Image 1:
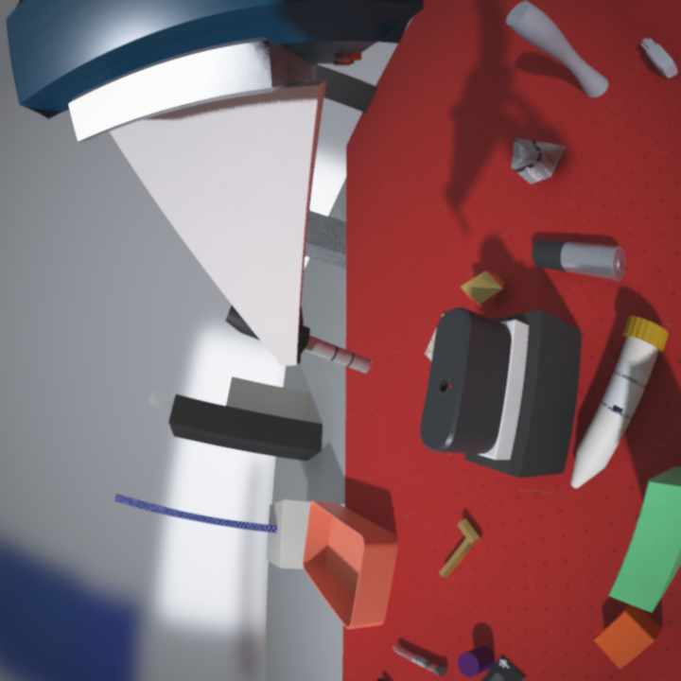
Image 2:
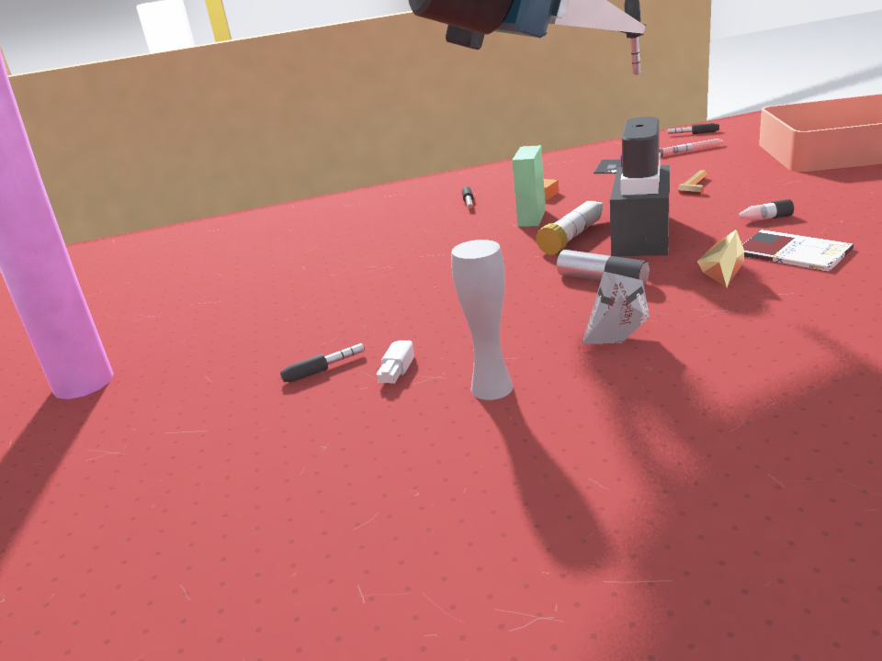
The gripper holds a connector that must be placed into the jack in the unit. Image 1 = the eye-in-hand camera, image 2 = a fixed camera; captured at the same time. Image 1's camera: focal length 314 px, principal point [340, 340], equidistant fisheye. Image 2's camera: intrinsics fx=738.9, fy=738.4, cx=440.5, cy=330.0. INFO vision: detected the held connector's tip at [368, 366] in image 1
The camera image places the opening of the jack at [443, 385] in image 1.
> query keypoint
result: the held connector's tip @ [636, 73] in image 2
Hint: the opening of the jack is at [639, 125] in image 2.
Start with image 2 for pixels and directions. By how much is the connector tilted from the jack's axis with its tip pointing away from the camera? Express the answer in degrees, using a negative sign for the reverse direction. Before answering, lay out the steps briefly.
If it were straight, the connector would be seen about 80° from end-on
It's seen about 73° from end-on
Its rear end leans 80 - 73 = 7° towards the camera, so its tip points away from the camera
So: 7
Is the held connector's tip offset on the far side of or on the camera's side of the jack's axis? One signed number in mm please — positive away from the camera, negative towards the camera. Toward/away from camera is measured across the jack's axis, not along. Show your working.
Image 2: tip at [636, 73], jack at [639, 125]
Image 1: tip at [368, 366], jack at [443, 385]
Let g be the gap along the axis, d the offset away from image 2's camera, and s the offset to the right in image 2
s ≈ -1.9 mm
In image 2 it looks 40.9 mm out along the axis: 0.97 g + 0.24 d = 40.9
In image 1 it looks -1.3 mm across the axis (down is positive): 0.99 d + 0.12 s = -1.3
Solving: g = 42.4 mm, d = -1.1 mm
So: -1.1
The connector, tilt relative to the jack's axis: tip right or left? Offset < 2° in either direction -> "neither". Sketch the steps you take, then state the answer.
Tip at [636, 73]
50 mm back along its center line: [632, 9]
If it were straight, that would be at [636, 7]
The difference has a component of 4.0 px left
At about 1.34 px/mm, that's 4.0 / 1.34 = 3.0 mm
Its rear end leans asin(3.0 / 50) = 3° that way, so its tip points right
So: right
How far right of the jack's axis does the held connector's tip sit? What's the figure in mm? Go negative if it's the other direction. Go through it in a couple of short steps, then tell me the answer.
Tip at [636, 73], jack at [639, 125]
Gap along the axis ≈ 42.3 mm
Pushed straight in, it lands at [637, 126]
Its miss has a component of 2.3 px left
Scale that way ≈ 1.24 px/mm
Offset = 2.3 / 1.24 = 1.9 mm
So: -1.9
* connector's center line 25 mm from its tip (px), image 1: [315, 346]
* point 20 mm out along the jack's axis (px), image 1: [410, 378]
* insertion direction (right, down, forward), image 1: [0.93, 0.23, 0.30]
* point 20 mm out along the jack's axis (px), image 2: [639, 101]
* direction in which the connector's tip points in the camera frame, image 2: [0.21, 0.81, 0.55]
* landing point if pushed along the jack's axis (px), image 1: [446, 383]
